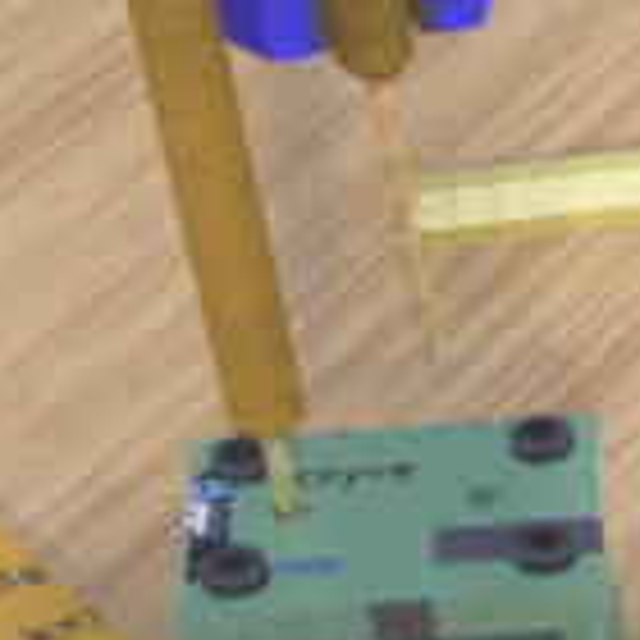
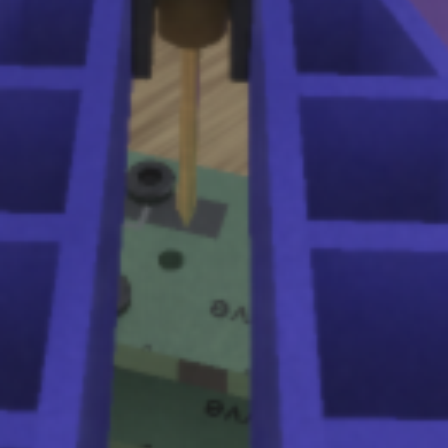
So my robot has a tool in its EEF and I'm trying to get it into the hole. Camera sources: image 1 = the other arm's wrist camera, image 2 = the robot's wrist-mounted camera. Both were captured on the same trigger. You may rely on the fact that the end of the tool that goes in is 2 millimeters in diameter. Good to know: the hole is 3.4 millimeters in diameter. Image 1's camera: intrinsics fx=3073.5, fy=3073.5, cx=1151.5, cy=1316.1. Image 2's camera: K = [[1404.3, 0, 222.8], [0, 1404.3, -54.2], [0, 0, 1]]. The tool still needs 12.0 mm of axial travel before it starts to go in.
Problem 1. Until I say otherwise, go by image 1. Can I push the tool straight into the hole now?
No. Move the tool 2 mm right and 4 mm towards the camera. Then guide it straight in.
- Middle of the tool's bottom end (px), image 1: (432, 367)
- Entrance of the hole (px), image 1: (481, 496)
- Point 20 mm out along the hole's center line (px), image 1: (449, 313)
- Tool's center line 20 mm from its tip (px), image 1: (396, 172)
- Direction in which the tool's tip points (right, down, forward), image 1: [-0.01, 0.66, 0.75]
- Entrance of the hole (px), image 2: (171, 260)
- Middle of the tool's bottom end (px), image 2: (186, 225)
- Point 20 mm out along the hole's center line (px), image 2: (173, 148)
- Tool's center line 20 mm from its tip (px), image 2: (189, 103)
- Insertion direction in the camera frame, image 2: [-0.04, 0.78, 0.62]
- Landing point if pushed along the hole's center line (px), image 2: (184, 291)
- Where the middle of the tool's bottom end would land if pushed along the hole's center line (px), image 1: (452, 475)
